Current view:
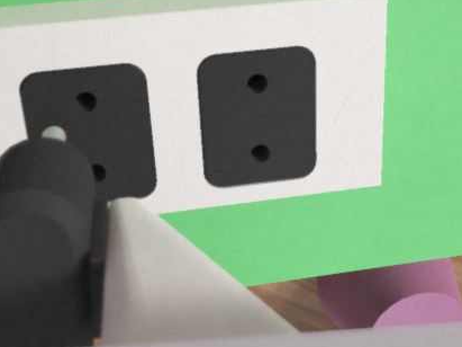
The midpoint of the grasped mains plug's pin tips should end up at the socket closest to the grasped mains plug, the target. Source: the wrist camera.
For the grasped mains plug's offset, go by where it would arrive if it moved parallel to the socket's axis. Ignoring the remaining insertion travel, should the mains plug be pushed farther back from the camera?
Yes.

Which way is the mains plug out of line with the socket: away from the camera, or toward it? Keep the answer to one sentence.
It is out of line toward the camera.

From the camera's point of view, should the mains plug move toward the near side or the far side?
Toward the far side.

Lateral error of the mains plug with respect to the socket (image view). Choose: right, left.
Left

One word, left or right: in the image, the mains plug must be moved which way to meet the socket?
right

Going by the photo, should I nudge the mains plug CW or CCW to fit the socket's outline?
Nudge it 5.0° CCW.
